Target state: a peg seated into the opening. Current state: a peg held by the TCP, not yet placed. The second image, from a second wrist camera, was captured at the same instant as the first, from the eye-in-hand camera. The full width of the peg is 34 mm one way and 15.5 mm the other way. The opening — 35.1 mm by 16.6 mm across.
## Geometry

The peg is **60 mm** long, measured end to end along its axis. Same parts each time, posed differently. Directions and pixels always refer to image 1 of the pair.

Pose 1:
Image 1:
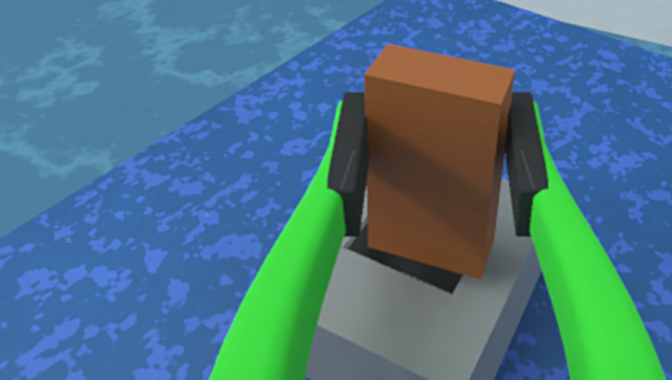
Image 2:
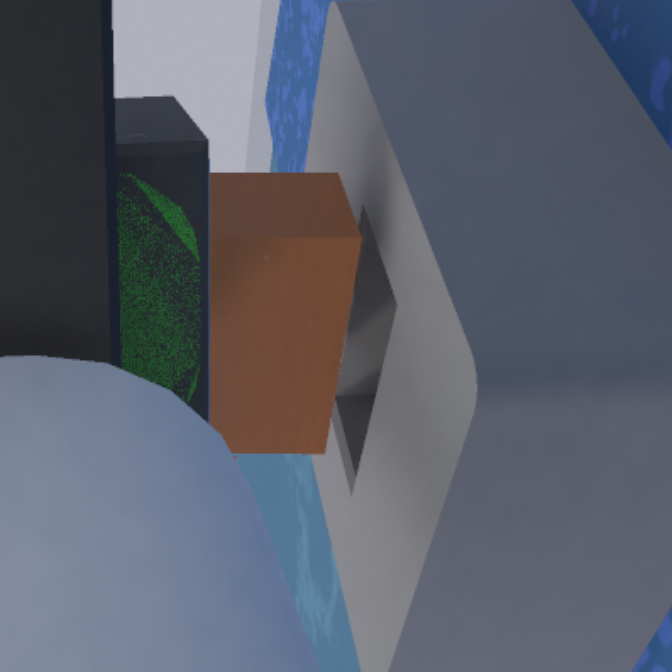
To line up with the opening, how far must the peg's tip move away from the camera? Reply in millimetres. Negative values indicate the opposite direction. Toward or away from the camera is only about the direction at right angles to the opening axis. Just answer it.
1.6
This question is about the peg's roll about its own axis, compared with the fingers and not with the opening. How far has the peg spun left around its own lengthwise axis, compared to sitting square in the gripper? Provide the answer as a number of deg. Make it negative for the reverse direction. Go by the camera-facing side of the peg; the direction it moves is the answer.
18
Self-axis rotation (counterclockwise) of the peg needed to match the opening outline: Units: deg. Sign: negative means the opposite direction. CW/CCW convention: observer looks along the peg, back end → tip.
-9
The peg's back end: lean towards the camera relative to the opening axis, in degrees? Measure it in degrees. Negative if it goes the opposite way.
-2
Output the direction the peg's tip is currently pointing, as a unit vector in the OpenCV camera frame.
[-0.04, 0.85, 0.52]
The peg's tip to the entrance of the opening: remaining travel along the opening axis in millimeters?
3.9 mm

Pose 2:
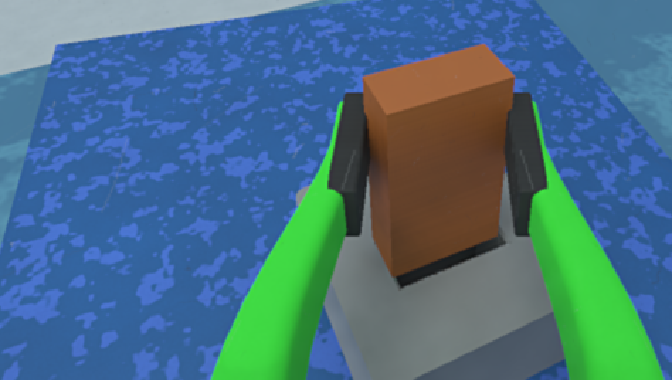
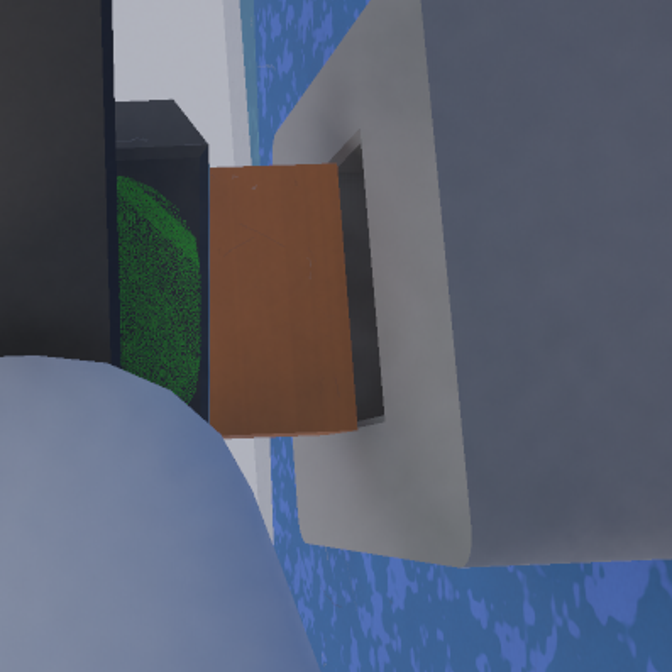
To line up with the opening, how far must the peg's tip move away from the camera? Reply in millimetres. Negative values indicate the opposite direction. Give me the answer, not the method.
0.2
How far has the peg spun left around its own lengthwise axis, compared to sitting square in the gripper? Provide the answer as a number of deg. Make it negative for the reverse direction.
-26
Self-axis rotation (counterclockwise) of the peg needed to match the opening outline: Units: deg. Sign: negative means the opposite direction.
1
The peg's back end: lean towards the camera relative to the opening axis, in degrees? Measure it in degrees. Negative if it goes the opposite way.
0
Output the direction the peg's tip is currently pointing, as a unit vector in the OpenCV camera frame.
[-0.02, 0.81, 0.58]
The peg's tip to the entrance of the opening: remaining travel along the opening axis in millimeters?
2.6 mm

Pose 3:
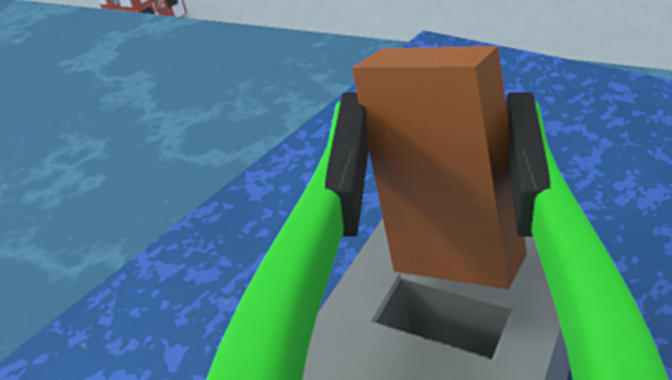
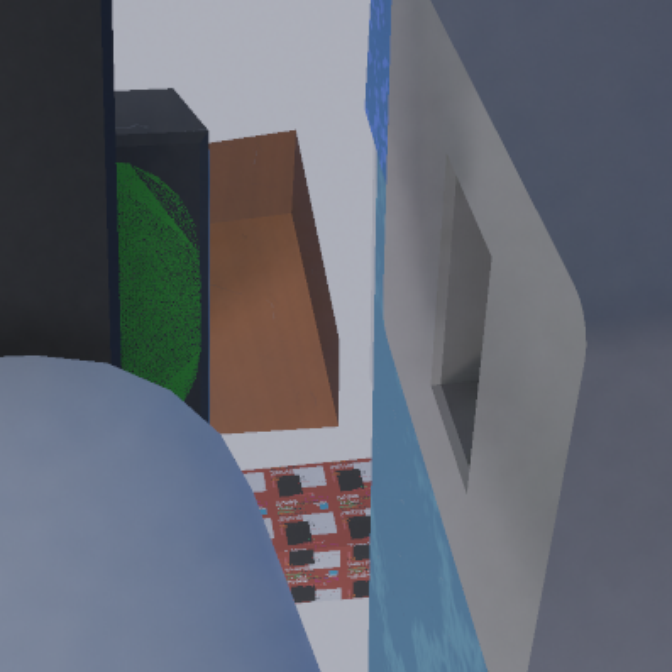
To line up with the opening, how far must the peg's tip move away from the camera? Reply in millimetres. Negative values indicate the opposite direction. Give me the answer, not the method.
-3.7
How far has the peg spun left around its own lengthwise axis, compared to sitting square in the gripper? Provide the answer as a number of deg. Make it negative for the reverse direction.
25
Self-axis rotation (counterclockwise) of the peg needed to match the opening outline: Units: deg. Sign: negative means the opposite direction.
0
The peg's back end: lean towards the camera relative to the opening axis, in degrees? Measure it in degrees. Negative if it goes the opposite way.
-13
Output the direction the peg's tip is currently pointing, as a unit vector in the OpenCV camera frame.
[0.16, 0.95, 0.27]
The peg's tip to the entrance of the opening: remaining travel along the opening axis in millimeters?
14.9 mm

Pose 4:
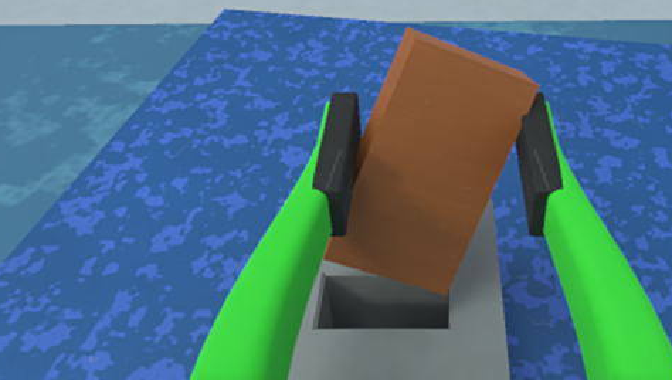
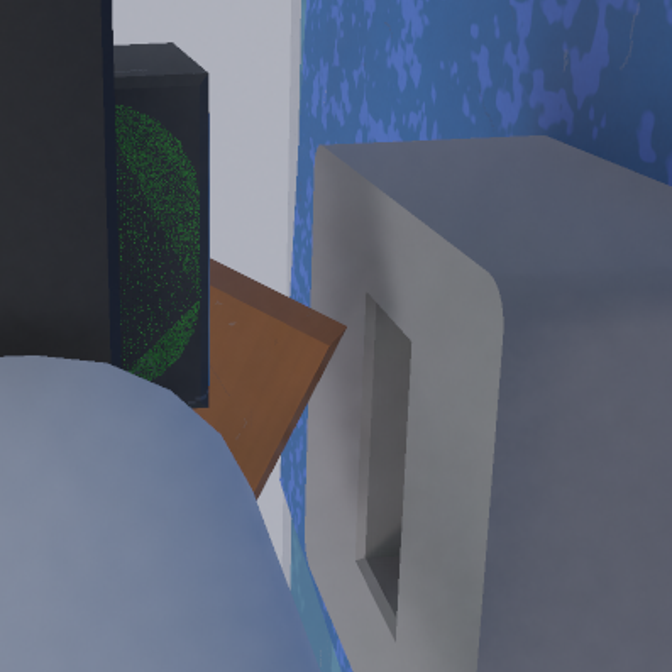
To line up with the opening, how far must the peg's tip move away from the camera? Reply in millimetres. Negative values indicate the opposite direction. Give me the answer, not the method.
-2.7
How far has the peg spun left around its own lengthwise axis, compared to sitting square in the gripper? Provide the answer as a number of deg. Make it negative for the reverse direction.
-11
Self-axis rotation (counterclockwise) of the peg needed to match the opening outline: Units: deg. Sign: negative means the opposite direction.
-6
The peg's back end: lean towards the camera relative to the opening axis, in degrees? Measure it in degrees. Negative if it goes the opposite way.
-23
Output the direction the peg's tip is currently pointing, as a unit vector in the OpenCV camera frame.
[-0.39, 0.91, 0.12]
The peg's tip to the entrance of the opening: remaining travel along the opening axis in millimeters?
12.0 mm
